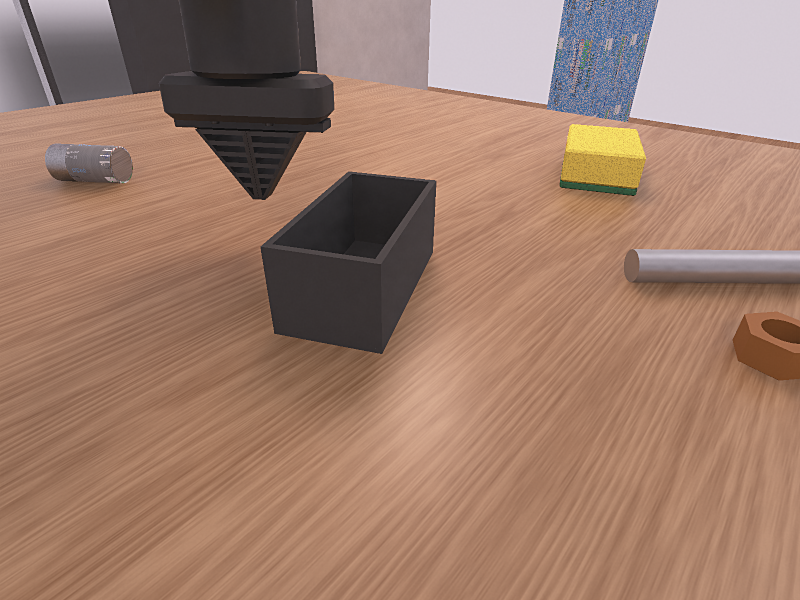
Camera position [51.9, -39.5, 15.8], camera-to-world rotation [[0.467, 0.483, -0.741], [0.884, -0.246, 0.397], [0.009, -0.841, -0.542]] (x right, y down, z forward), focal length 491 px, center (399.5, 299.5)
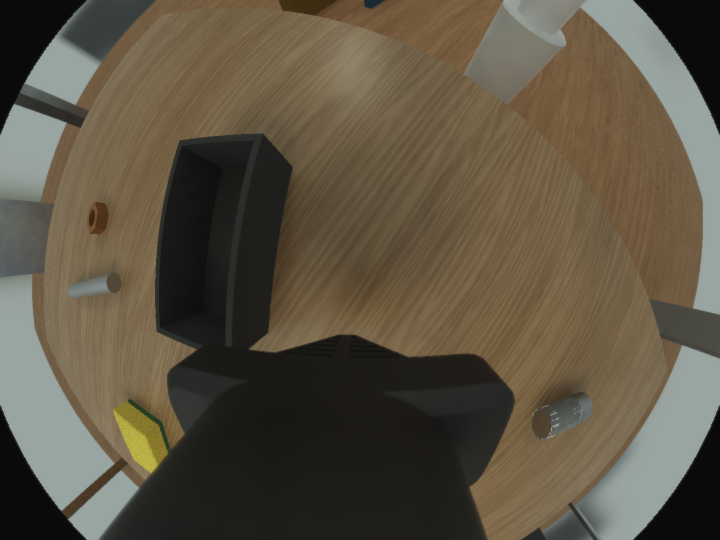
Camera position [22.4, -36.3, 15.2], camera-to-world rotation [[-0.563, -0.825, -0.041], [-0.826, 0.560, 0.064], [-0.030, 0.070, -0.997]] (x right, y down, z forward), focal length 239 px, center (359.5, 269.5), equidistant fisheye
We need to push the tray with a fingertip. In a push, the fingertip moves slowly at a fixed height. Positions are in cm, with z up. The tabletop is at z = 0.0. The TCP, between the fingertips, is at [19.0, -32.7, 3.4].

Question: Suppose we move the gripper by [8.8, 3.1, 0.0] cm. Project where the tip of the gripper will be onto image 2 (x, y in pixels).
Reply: [218, 243]

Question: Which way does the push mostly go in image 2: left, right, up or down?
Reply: left

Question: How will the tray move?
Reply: It slides along with almost no turn.
